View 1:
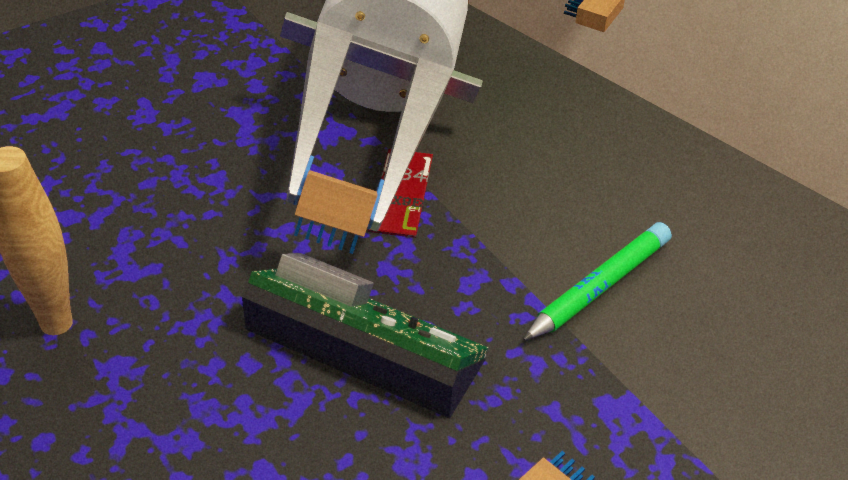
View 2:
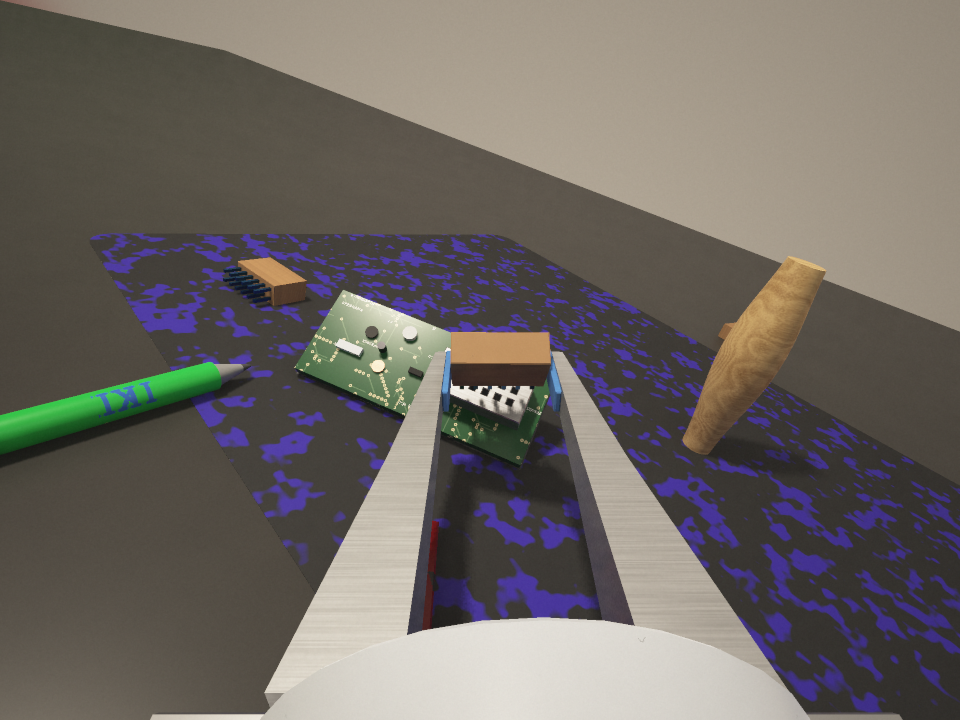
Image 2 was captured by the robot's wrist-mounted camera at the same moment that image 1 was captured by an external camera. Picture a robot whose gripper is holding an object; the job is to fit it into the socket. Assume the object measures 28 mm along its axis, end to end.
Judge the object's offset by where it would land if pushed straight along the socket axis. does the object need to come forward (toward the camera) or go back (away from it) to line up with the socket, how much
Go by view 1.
forward, 2.4 mm

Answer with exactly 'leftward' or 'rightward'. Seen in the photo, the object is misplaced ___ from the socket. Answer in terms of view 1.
leftward

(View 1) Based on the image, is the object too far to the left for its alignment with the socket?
Yes

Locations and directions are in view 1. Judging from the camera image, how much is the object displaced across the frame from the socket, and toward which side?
5.4 mm toward the left
